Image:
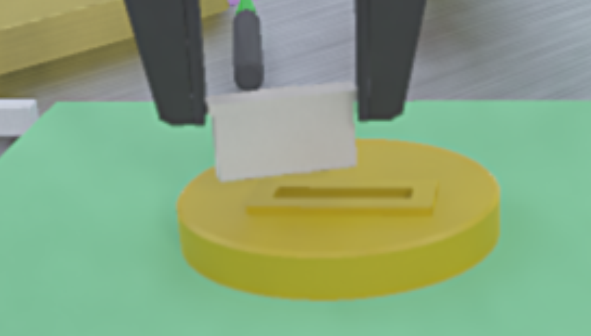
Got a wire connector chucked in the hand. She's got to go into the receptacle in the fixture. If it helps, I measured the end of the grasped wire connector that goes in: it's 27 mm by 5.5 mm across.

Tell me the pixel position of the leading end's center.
(286, 170)

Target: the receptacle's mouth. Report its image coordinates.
(343, 192)

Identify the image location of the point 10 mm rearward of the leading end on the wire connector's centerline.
(282, 120)

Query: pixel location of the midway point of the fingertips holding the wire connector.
(282, 117)

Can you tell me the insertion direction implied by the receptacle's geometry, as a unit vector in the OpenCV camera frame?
[0.04, 0.86, 0.51]

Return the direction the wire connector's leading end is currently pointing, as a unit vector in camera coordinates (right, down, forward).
[0.04, 0.86, 0.51]

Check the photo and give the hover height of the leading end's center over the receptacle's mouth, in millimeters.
5.9

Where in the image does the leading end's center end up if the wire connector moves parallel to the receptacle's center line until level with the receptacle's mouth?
(288, 198)

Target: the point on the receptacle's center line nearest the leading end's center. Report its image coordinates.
(341, 164)

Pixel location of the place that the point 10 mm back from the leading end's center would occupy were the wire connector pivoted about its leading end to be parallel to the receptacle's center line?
(282, 120)

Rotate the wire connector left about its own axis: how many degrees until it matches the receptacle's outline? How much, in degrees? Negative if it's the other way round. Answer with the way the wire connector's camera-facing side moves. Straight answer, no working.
20

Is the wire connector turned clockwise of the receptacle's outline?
No.

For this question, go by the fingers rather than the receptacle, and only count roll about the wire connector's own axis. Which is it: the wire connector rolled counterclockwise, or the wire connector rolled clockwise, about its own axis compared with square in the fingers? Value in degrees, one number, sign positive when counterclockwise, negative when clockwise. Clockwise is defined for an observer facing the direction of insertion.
10

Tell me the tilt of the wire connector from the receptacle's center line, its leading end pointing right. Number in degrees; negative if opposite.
0

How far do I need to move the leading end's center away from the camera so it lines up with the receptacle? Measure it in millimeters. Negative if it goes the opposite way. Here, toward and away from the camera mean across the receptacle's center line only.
1.5

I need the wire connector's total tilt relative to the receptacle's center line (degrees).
0
